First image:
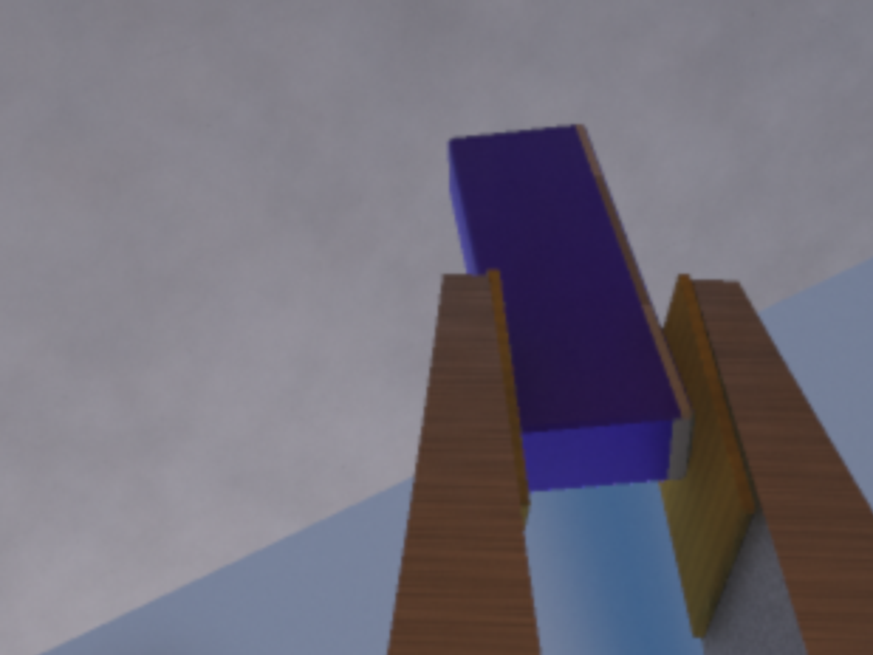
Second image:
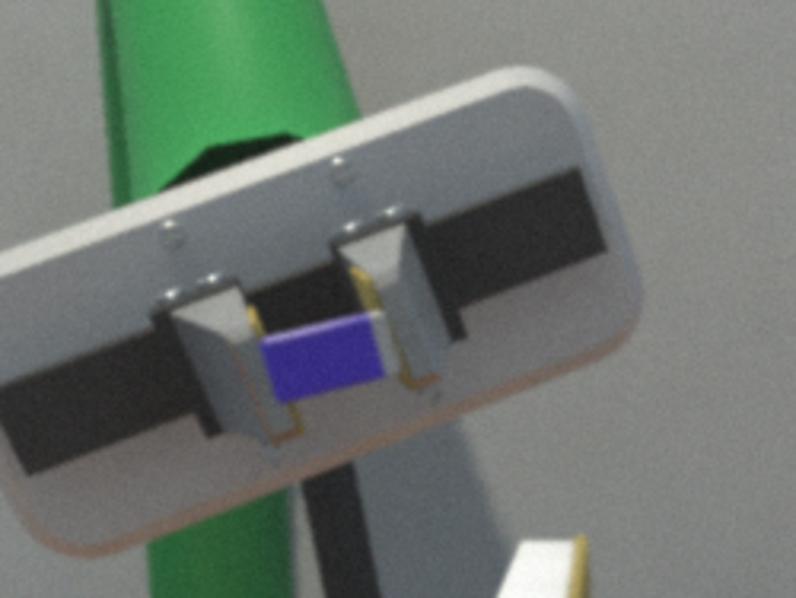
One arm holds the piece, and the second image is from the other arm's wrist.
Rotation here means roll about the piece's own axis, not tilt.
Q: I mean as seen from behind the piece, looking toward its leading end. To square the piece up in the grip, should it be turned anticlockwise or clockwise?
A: Clockwise
